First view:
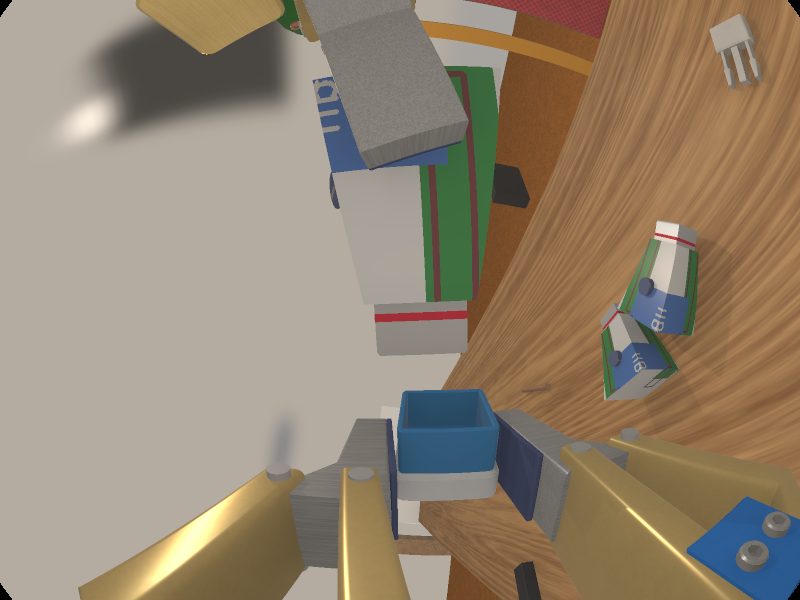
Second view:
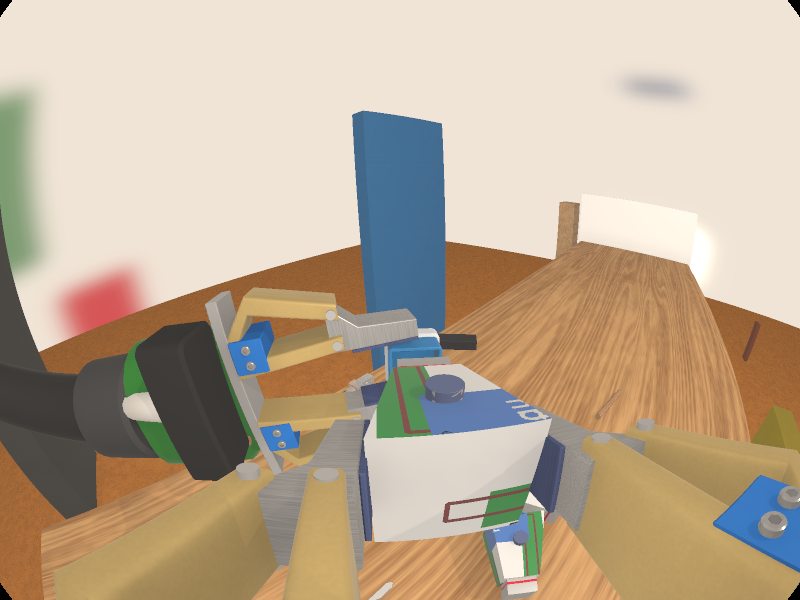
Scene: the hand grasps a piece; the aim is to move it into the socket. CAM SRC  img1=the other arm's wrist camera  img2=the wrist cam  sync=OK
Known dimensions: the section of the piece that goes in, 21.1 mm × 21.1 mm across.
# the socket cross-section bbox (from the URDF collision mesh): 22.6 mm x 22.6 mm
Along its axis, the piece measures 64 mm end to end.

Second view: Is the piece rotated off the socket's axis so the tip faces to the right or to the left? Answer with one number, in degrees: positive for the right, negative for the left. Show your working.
Tip at (421, 379)
50 mm back along its center line: (445, 458)
If it were straight, that would be at (445, 461)
The difference has a component of 1.4 px to the right
At about 3.49 px/mm, that's 1.4 / 3.49 = 0.4 mm
Its rear end leans asin(0.4 / 50) = 0° that way
So: 0

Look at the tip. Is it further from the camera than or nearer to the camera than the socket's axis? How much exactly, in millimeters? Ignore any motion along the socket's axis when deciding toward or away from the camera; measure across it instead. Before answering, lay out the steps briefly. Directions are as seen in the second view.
The second view: tip at (421, 379), socket at (415, 372)
The first view: tip at (422, 343), socket at (445, 407)
Let g be the gap along the axis, d the offset away from the second view's camera, and s the offset to the right in the second view
s ≈ 2.0 mm
In the second view it looks 3.6 mm out along the axis: 0.49 g + 0.87 d - 0.01 s = 3.6
In the first view it looks 16.7 mm out along the axis: 0.89 g + 0.15 d + 0.43 s = 16.7
Solving: g = 18.9 mm, d = -6.5 mm
So: Nearer, 6.5 mm

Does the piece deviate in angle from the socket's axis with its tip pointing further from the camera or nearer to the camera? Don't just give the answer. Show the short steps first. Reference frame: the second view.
Tip at (421, 379)
50 mm back along its center line: (445, 458)
If it were straight, that would be at (445, 461)
The difference has a component of 3.1 px nearer to the camera
At about 2.29 px/mm, that's 3.1 / 2.29 = 1.4 mm
Its rear end leans asin(1.4 / 50) = 2° that way, so its tip points further from the camera
So: Further

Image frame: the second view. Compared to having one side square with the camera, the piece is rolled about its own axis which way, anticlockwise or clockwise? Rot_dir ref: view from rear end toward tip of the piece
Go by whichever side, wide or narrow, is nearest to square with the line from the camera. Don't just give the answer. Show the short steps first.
Across its tip, its midline runs from (398, 380) to (444, 377)
Square to the camera, that would run from (399, 385) to (444, 372)
So it's rolled about 16° clockwise
So: Clockwise

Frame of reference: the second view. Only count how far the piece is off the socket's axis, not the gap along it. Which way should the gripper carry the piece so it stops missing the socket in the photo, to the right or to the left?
It should carry it to the left.

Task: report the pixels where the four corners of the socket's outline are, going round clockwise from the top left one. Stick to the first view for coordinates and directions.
(407, 391), (478, 390), (493, 425), (403, 427)

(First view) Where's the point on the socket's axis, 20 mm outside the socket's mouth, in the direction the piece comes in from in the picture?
(447, 339)

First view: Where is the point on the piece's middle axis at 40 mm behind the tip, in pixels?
(415, 192)

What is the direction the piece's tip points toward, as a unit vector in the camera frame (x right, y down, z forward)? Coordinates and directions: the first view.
[0.05, 0.99, 0.11]

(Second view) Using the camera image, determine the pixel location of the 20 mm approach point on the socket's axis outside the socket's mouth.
(421, 393)

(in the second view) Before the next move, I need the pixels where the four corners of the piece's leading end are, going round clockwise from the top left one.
(398, 358), (446, 356), (443, 397), (398, 400)

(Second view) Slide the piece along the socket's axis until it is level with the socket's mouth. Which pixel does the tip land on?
(416, 360)

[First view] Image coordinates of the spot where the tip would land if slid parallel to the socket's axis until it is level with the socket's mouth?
(422, 407)

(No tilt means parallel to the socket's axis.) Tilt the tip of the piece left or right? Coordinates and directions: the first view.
Left

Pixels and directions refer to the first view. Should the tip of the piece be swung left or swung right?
It should be swung left.
